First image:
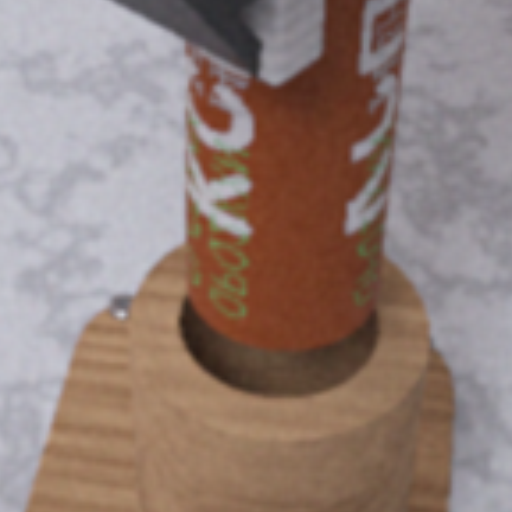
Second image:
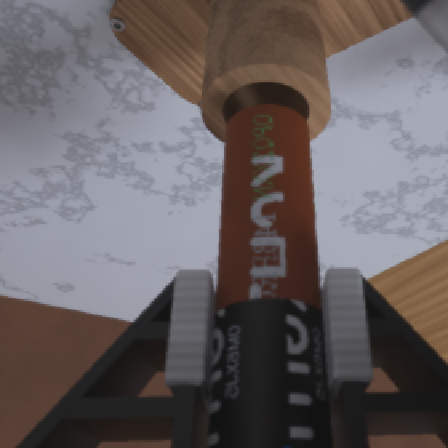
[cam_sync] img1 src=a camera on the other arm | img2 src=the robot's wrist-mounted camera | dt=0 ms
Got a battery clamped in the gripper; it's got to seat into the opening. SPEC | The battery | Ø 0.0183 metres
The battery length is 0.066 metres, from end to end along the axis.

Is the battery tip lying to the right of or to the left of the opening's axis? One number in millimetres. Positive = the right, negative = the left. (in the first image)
0.2

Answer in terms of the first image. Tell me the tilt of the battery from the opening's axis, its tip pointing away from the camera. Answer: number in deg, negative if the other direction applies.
0

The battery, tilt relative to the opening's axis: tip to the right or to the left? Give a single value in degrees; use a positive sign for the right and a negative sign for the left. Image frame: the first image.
0
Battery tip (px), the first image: (281, 282)
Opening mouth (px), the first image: (278, 321)
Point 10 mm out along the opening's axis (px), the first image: (281, 247)
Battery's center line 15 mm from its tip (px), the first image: (287, 163)
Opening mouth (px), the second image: (266, 113)
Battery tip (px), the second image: (267, 132)
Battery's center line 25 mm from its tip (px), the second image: (268, 232)
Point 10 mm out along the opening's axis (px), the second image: (266, 147)
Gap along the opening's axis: 6.0 mm
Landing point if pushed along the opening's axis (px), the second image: (267, 112)
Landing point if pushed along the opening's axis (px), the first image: (279, 325)
